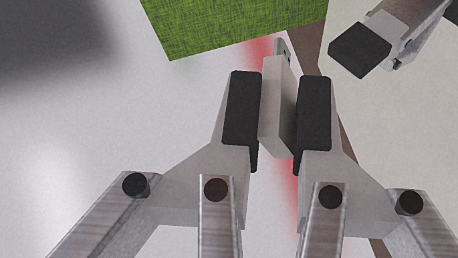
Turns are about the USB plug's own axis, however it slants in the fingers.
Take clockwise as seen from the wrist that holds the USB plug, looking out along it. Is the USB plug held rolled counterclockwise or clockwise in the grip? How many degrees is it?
Counterclockwise, 19 deg

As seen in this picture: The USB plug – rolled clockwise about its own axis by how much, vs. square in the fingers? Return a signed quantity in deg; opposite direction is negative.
-19
